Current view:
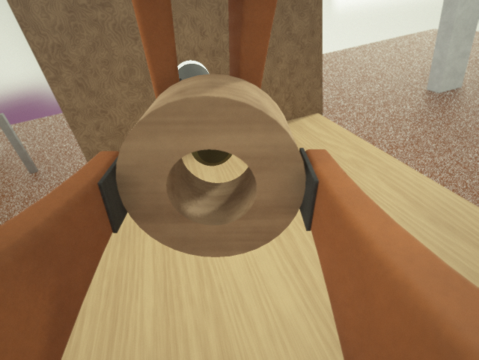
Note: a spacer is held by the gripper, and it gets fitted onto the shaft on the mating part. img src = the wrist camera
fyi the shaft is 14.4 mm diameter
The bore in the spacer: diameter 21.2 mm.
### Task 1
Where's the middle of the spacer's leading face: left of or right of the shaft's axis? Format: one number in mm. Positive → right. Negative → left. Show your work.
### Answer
Leading end at (216, 152), shaft at (213, 148)
Gap along the axis ≈ 4.4 mm
Pushed straight on, it lands at (214, 146)
Its miss has a component of 1.1 px right
Scale that way ≈ 3.26 px/mm
Offset = 1.1 / 3.26 = 0.3 mm
Answer: 0.3

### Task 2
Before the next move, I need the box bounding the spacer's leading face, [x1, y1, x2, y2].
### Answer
[140, 74, 291, 211]

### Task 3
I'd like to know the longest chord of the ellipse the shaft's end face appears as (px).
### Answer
34

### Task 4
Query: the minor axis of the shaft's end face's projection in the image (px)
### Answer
31

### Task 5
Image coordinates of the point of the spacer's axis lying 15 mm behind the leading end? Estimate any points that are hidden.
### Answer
(213, 178)

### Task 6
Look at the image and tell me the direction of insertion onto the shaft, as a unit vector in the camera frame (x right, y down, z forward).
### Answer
[-0.20, -0.52, 0.83]

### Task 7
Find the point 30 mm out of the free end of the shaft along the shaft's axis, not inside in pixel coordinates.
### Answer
(232, 203)

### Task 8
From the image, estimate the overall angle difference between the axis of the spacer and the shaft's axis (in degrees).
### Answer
11
